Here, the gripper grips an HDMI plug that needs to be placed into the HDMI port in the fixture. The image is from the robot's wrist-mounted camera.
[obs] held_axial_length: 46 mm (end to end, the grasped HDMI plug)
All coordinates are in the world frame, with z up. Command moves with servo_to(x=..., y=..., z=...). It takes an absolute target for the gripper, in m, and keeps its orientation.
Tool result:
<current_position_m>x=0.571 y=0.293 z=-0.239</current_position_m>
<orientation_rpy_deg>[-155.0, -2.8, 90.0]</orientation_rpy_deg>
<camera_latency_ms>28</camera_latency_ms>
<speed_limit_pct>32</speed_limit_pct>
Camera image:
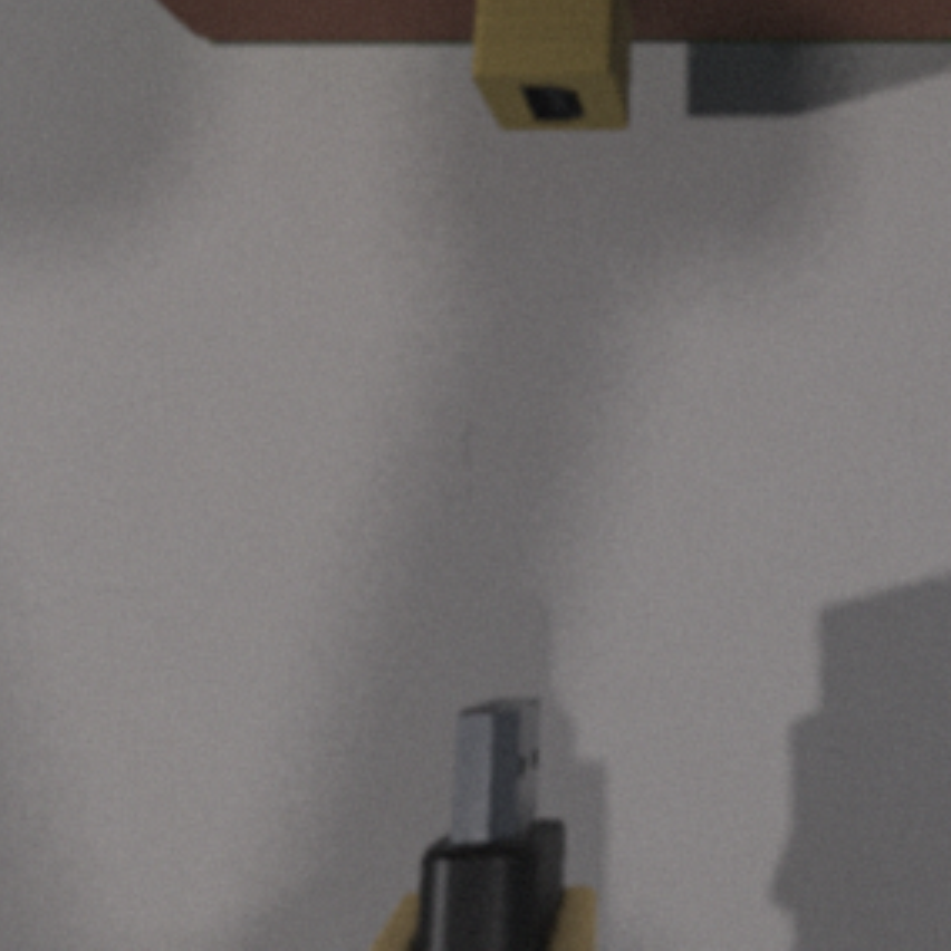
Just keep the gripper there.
servo_to(x=0.571, y=0.293, z=-0.239)
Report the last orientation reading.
[-155.0, -2.8, 90.0]
